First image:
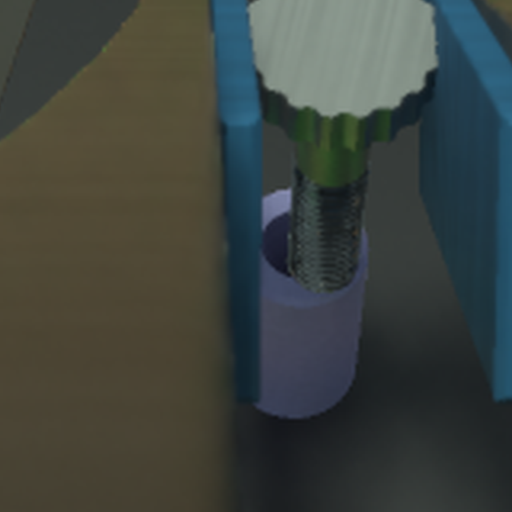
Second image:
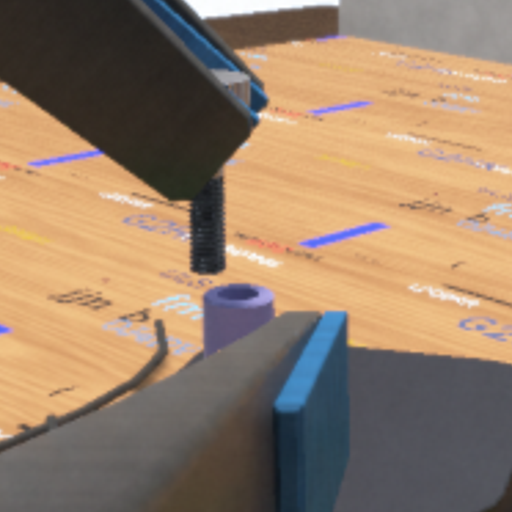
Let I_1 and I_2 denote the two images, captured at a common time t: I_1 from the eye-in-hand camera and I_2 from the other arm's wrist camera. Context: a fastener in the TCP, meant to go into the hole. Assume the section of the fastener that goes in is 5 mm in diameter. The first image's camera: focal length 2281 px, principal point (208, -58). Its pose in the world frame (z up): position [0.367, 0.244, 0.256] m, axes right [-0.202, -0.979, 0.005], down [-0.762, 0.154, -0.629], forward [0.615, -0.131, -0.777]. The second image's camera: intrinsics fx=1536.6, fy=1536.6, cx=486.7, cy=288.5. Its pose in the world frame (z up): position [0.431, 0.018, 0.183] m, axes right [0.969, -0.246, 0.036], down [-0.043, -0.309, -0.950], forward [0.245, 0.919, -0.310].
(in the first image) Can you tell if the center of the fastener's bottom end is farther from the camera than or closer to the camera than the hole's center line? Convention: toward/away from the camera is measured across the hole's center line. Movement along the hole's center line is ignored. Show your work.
The first image: lower end at (322, 263), hole at (300, 243)
The second image: lower end at (208, 270), hole at (238, 293)
Let g be the gap along the axis, d the offset away from the first image's camera, and s the offset to the right in the first image
s ≈ 1.7 mm
In the first image it looks -1.2 mm out along the axis: 0.52 g + 0.85 d - 0.01 s = -1.2
In the second image it looks 3.2 mm out along the axis: 0.95 g - 0.06 d - 0.31 s = 3.2
Solving: g = 3.7 mm, d = -3.7 mm
Final answer: Closer

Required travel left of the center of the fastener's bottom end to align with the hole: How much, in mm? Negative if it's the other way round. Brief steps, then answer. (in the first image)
Lower end at (322, 263), hole at (300, 243)
Gap along the axis ≈ 3.7 mm
Pushed straight in, it lands at (320, 291)
Its miss has a component of 23.3 px right
Scale that way ≈ 14.12 px/mm
Offset = 23.3 / 14.12 = 1.7 mm
Final answer: 1.7
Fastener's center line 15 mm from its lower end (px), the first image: (332, 141)
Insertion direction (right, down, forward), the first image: [0.00, 0.63, 0.78]
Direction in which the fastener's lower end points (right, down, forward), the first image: [0.00, 0.63, 0.78]
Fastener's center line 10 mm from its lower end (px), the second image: (206, 198)
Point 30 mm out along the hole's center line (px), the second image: (235, 75)
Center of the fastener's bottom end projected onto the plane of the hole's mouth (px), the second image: (208, 296)
